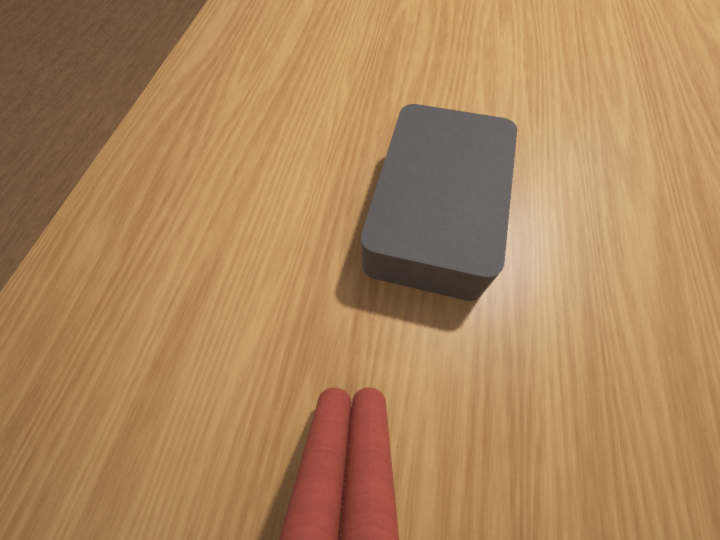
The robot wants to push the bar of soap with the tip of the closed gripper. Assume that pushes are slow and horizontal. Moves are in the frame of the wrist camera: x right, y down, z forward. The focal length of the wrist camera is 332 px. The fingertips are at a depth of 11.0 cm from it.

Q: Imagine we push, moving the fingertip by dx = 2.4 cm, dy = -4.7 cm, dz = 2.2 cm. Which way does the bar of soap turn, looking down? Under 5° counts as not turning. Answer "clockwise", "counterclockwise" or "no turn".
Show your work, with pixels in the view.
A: The push goes from (352, 402) to (412, 262).
In the view, it goes mostly up.
The center of mass is at (439, 196). Projected to the push's height, it's at (437, 204).
The push's line passes through the center of mass.
Pushing up, through the center of mass, slides it with almost no turn.
Answer: no turn
